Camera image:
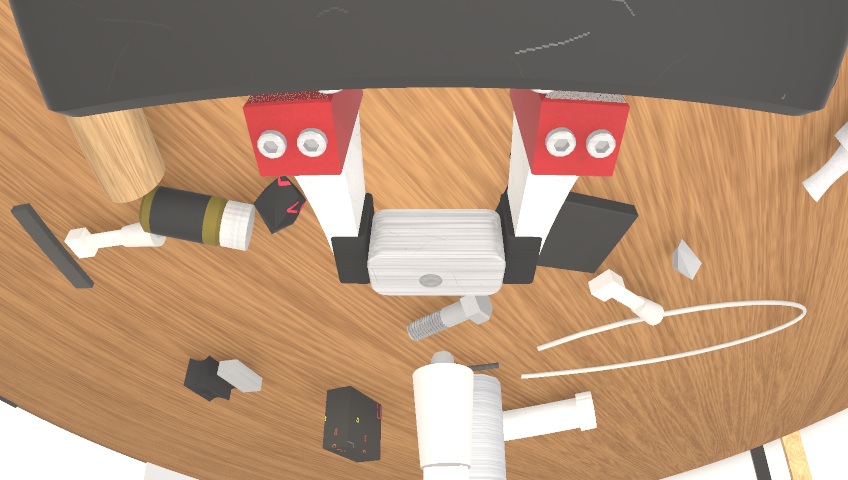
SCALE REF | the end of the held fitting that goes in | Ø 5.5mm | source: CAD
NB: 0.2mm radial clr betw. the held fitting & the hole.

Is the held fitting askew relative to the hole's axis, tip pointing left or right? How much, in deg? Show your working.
Tip at (442, 354)
20 mm back along its center line: (444, 433)
If it were straight, that would be at (442, 432)
The difference has a component of 2.3 px right
At about 4.46 px/mm, that's 2.3 / 4.46 = 0.5 mm
Its rear end leans asin(0.5 / 20) = 1° that way, so its tip points left
Answer: 1 deg left
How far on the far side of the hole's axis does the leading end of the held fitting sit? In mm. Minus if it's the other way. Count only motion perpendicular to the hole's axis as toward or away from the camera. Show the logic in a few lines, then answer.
Tip at (442, 354), hole at (430, 280)
Gap along the axis ≈ 18.6 mm
Pushed straight in, it lands at (442, 292)
Its miss has a component of 11.3 px away from the camera
Scale that way ≈ 2.19 px/mm
Offset = 11.3 / 2.19 = 5.2 mm
Answer: 5.2
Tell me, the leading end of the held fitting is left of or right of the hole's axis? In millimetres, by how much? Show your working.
Tip at (442, 354), hole at (430, 280)
Gap along the axis ≈ 18.6 mm
Pushed straight in, it lands at (442, 292)
Its miss has a component of 11.5 px right
Scale that way ≈ 3.83 px/mm
Offset = 11.5 / 3.83 = 3.0 mm
Answer: 3.0 mm right
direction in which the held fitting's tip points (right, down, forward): [-0.01, -0.77, 0.64]
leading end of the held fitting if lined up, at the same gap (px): (429, 345)
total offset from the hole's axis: 6.0 mm
